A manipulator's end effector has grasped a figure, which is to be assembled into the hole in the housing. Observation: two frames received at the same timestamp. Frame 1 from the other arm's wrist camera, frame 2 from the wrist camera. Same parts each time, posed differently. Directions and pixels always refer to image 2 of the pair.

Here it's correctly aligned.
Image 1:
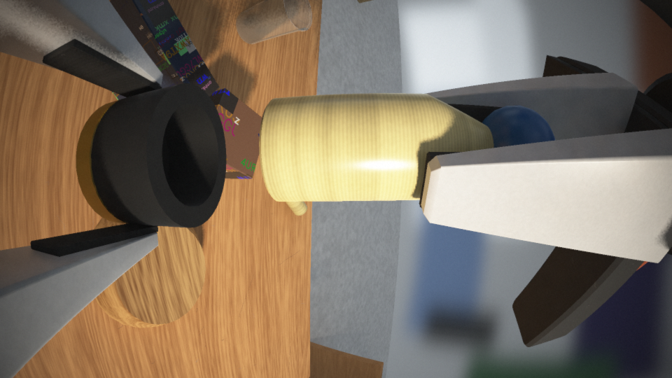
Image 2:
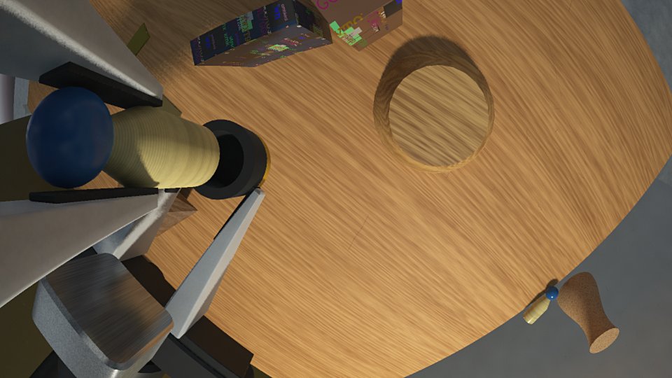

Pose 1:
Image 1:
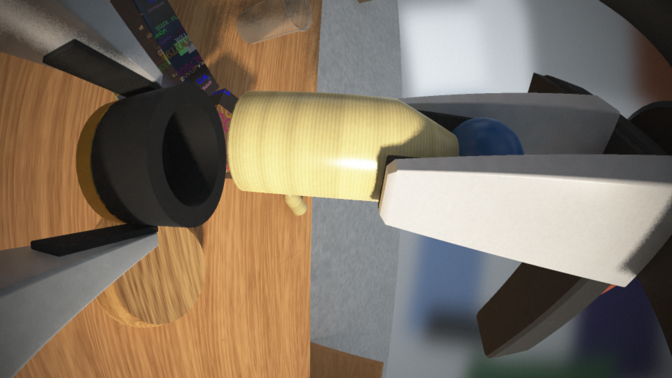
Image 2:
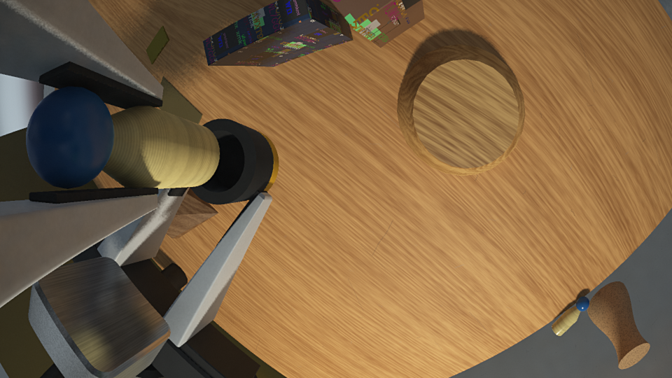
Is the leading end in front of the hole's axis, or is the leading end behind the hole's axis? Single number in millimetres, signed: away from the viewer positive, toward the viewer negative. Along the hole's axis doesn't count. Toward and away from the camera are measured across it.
1.9
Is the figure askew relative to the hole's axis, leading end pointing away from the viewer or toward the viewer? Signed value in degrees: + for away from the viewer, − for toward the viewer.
6
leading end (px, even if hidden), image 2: (193, 155)
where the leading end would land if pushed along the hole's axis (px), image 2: (213, 158)
